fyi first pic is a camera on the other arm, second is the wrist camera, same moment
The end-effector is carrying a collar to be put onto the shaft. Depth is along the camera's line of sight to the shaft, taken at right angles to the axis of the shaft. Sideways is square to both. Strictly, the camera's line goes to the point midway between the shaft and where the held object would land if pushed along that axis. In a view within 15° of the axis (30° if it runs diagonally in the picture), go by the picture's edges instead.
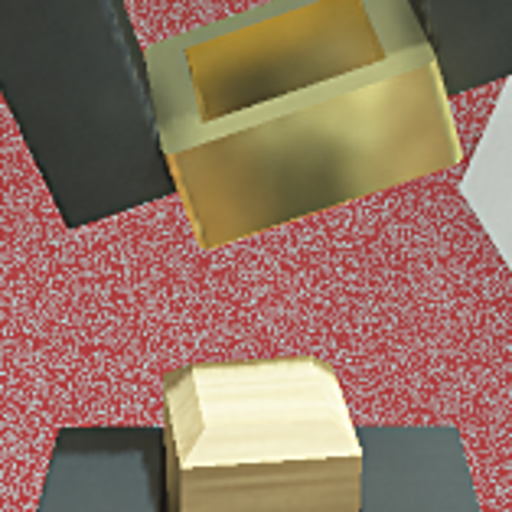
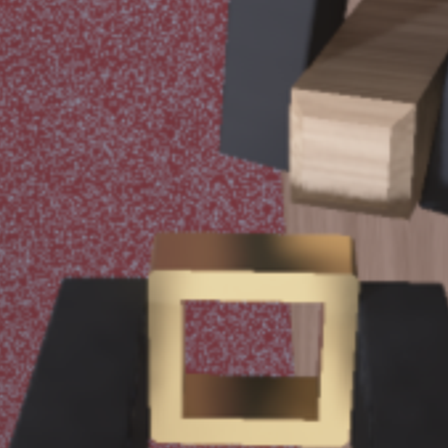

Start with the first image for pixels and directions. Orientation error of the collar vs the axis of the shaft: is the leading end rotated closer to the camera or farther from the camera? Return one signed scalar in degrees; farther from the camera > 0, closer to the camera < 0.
+4

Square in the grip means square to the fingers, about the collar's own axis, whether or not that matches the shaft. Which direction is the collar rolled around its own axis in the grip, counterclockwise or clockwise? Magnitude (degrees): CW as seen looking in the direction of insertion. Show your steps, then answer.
Across its leading end, its midline runs from (188, 193) to (438, 106)
Square in the fingers, that would run from (188, 194) to (438, 106)
So it's rolled about 0°
Answer: 0 degrees

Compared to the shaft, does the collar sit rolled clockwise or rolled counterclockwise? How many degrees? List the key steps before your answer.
Across its leading end, its midline runs from (188, 193) to (438, 106)
Matched to the shaft, that would run from (188, 194) to (438, 105)
So it's rolled about 1° clockwise
Answer: 1 degree clockwise

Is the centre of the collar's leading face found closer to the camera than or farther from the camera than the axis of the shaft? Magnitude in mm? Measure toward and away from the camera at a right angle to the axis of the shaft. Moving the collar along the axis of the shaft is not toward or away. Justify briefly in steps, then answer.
The first image: leading end at (312, 150), shaft at (259, 390)
The second image: leading end at (252, 318), shaft at (345, 163)
Let g be the gap along the axis, d the offset away from the first image's camera, and s the offset to the right in the first image
s ≈ 3.7 mm
In the first image it looks 18.0 mm out along the axis: 0.86 g + 0.52 d - 0.01 s = 18.0
In the second image it looks 18.1 mm out along the axis: 0.49 g + 0.83 d + 0.28 s = 18.1
Solving: g = 13.3 mm, d = 12.7 mm
Answer: 12.7 mm farther
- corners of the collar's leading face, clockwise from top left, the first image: (177, 138), (414, 55), (466, 164), (200, 255)
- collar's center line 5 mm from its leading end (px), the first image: (293, 91)
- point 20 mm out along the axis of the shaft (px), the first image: (261, 135)
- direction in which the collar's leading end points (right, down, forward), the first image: [0.30, 0.74, 0.59]
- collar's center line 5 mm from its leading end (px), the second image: (251, 345)
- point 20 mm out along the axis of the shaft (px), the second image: (287, 253)
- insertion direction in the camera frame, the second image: [0.32, -0.53, 0.78]
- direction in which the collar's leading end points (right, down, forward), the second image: [0.02, -0.55, 0.83]
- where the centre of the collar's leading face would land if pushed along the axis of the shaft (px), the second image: (291, 257)
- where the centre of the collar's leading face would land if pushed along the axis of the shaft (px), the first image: (308, 307)

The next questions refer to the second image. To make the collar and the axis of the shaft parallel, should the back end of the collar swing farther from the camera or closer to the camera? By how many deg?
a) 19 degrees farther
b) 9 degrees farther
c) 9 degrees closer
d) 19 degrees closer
b

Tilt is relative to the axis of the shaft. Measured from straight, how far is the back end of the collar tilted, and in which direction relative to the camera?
9°, toward the camera
